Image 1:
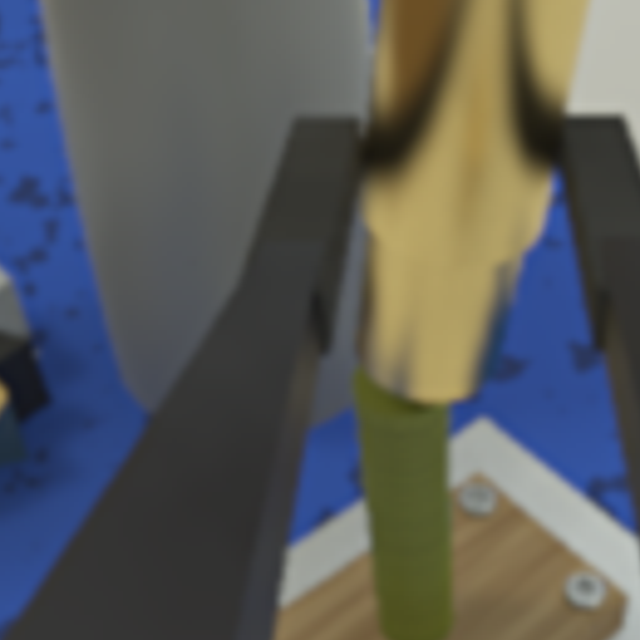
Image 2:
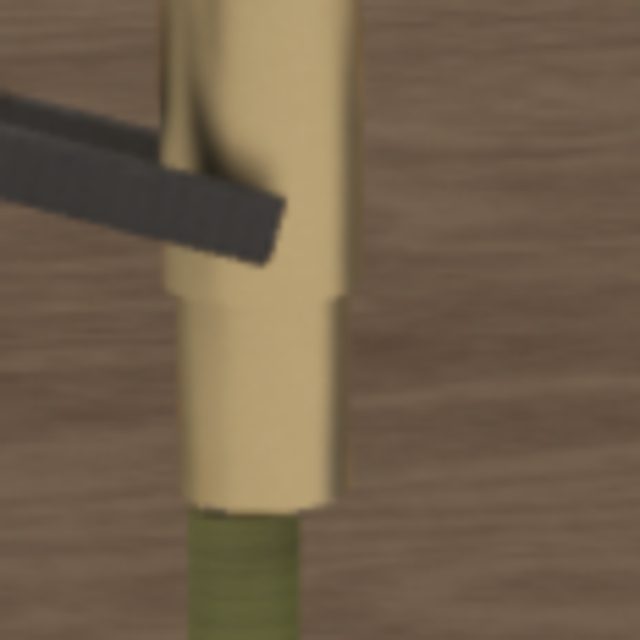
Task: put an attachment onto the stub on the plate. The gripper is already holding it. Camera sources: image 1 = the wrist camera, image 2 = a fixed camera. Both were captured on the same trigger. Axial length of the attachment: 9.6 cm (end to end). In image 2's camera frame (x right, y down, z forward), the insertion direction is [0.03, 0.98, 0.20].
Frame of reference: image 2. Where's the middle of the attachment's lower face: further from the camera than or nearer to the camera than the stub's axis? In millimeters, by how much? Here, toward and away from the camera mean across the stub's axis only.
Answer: 3.9 mm nearer

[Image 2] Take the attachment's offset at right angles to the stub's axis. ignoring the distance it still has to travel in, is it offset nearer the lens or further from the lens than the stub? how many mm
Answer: nearer the lens, 3.9 mm

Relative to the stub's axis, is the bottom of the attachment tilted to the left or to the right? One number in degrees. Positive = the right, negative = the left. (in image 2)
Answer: -0.2

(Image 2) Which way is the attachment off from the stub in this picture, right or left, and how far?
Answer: Right, 2.6 mm

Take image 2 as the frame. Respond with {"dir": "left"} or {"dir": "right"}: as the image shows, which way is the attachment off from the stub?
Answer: {"dir": "right"}

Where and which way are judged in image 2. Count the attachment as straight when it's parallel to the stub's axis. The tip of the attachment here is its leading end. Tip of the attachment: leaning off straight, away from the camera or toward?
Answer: Away

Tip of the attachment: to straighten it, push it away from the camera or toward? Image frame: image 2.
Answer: Toward
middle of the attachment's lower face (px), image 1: [428, 347]
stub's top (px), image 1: [400, 380]
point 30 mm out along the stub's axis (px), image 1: [390, 203]
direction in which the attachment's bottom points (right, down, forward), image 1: [-0.13, 0.81, 0.57]
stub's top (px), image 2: [242, 510]
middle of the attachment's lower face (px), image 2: [265, 488]
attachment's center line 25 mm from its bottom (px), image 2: [262, 272]
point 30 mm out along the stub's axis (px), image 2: [238, 246]
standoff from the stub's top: 3.1 mm
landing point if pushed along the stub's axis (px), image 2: [265, 515]
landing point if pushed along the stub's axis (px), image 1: [428, 364]
